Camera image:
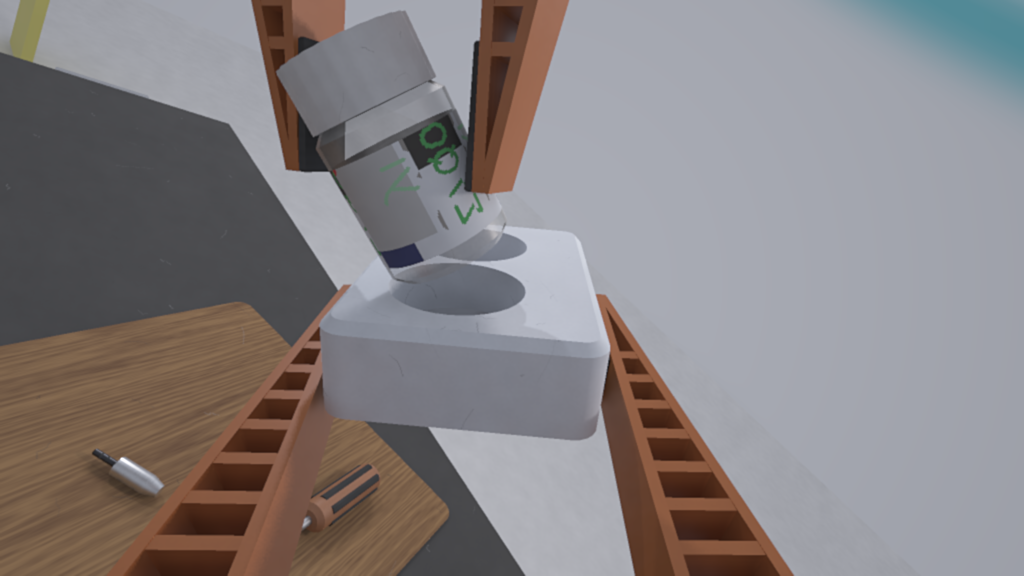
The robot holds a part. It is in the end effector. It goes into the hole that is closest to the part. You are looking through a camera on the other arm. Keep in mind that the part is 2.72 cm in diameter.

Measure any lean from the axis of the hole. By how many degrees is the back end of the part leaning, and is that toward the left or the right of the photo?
29°, toward the left.

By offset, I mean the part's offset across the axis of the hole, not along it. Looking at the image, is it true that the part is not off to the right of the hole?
Yes

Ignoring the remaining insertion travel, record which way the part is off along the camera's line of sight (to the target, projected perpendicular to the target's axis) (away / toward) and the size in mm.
Toward, 3 mm

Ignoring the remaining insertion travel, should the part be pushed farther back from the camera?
Yes.

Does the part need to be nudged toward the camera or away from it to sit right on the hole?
Away from it
